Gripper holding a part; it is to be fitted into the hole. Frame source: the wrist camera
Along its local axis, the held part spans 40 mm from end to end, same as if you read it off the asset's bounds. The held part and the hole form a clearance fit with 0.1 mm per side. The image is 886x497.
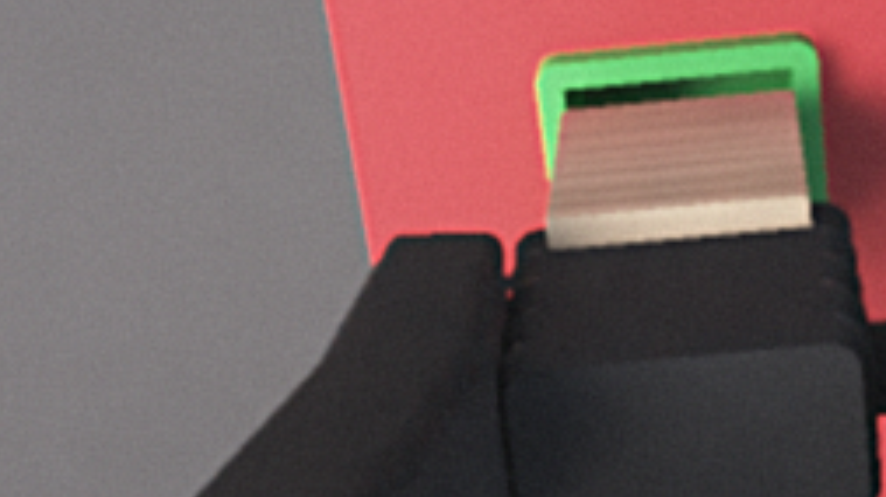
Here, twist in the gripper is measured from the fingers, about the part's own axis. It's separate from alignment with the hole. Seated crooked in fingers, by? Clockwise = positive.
-4.1°
